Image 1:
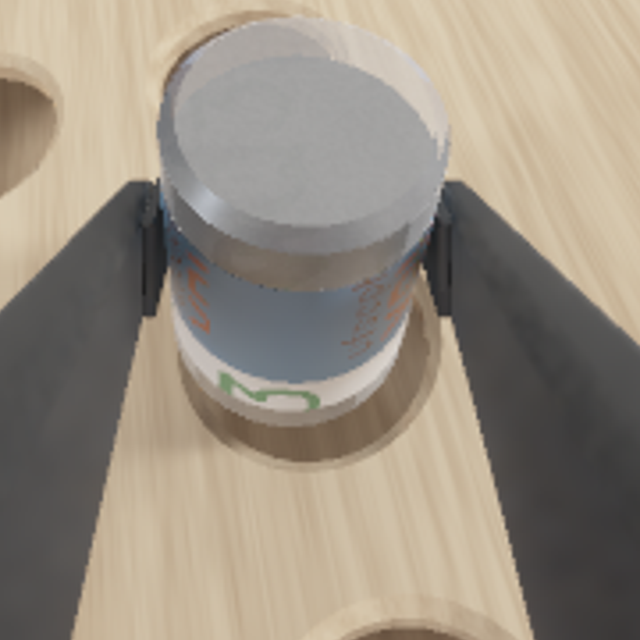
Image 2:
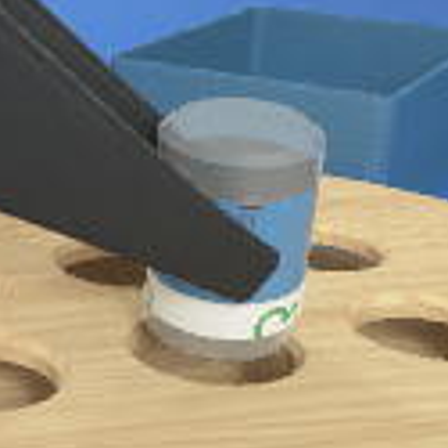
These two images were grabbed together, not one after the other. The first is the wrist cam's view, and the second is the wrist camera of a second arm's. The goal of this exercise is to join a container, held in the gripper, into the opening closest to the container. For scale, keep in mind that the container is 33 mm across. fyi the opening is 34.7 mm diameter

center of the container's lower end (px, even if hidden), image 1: (288, 314)
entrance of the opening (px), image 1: (308, 332)
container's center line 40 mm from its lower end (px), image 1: (301, 149)
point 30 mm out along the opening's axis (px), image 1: (290, 215)
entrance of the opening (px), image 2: (215, 345)
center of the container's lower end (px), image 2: (218, 326)
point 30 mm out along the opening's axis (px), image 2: (228, 214)
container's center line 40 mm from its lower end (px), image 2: (238, 157)
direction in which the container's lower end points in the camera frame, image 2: [0.01, 0.86, 0.51]
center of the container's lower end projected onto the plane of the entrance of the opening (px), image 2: (217, 340)
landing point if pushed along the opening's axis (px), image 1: (290, 325)
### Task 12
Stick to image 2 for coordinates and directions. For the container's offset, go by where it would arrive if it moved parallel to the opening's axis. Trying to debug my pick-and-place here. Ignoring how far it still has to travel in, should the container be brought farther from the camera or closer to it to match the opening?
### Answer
Closer
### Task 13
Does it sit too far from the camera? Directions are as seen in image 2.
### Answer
Yes.
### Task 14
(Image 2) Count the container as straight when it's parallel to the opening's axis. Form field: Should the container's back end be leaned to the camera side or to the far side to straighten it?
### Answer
The back end should be leaned 7.6° to the far side.
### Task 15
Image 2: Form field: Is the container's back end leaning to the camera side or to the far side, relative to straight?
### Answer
The back end leans 7.6° to the camera side.
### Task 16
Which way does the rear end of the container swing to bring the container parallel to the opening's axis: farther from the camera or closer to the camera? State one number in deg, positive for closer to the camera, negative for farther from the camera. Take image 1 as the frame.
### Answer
-2.5
